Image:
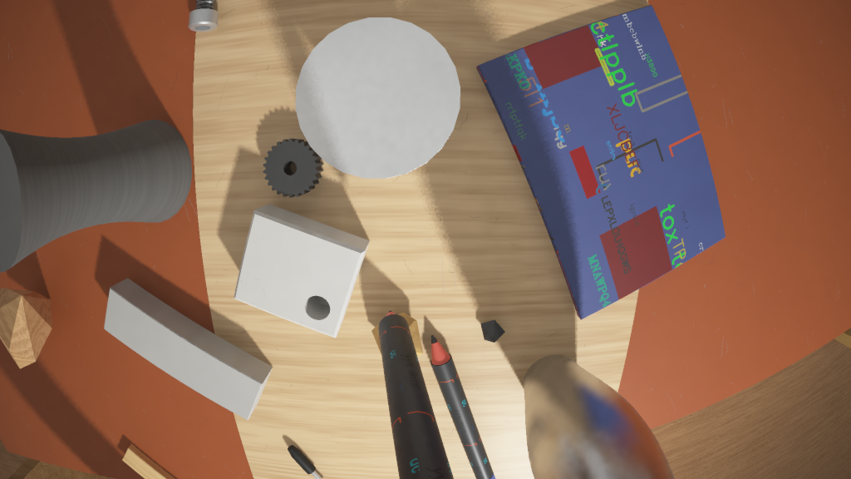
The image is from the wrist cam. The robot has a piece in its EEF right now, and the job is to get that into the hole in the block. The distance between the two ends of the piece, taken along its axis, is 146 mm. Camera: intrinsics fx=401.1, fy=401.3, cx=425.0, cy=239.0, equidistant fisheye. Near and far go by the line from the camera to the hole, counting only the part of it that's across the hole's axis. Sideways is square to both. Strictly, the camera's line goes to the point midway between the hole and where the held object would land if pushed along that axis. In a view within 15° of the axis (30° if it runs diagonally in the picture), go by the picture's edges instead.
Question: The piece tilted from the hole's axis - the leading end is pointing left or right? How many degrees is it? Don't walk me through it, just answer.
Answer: left, 8°
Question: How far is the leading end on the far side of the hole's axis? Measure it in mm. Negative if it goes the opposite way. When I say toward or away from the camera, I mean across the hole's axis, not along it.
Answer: -21.0
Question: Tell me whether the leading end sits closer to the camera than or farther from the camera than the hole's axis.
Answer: closer
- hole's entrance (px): [317, 308]
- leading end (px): [390, 311]
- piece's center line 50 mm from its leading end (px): [400, 363]
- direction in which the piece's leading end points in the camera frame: [-0.16, -0.24, 0.96]
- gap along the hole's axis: 16.2 mm
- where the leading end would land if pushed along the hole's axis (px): [392, 300]
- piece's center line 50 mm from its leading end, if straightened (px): [382, 361]
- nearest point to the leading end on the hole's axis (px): [310, 319]
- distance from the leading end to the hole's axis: 42.5 mm
